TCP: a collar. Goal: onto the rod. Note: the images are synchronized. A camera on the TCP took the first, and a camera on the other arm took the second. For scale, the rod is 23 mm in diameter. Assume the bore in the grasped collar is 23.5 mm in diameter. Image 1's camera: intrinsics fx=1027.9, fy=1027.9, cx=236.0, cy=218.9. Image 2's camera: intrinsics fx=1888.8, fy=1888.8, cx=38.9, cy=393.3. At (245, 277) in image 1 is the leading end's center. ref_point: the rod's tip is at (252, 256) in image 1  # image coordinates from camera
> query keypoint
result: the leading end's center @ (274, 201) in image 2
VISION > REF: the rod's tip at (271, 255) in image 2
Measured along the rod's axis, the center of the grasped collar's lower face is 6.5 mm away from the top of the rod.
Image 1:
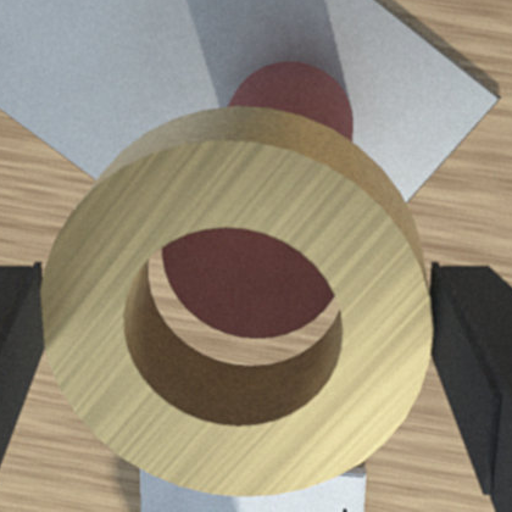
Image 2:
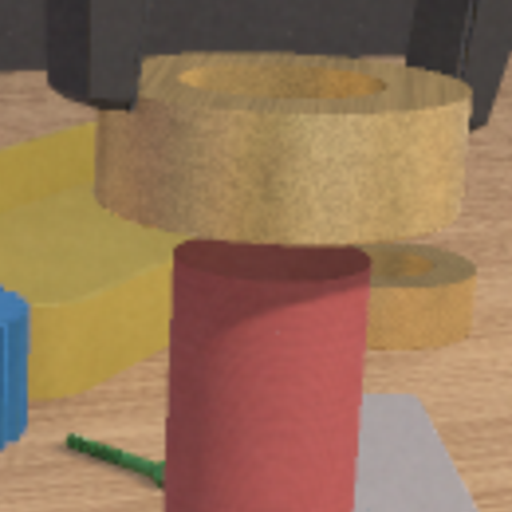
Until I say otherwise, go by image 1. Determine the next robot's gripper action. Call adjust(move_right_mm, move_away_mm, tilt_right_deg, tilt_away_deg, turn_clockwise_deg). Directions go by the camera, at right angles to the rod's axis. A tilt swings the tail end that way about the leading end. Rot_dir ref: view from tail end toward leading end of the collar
adjust(0.0, -0.1, 0, 0, 0)
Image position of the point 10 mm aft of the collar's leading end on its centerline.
(236, 314)
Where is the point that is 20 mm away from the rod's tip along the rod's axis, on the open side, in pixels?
(232, 327)
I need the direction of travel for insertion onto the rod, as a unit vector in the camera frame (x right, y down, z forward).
[0.12, -0.35, 0.93]
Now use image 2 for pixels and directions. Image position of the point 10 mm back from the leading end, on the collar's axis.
(280, 115)
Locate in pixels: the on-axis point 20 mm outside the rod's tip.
(281, 84)
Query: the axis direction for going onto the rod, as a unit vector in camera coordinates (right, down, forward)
[-0.02, 0.95, 0.32]
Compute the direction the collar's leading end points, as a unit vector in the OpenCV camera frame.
[-0.02, 0.95, 0.32]
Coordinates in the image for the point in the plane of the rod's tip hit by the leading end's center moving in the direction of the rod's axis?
(271, 256)
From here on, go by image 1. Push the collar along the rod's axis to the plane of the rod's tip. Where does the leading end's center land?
(251, 256)
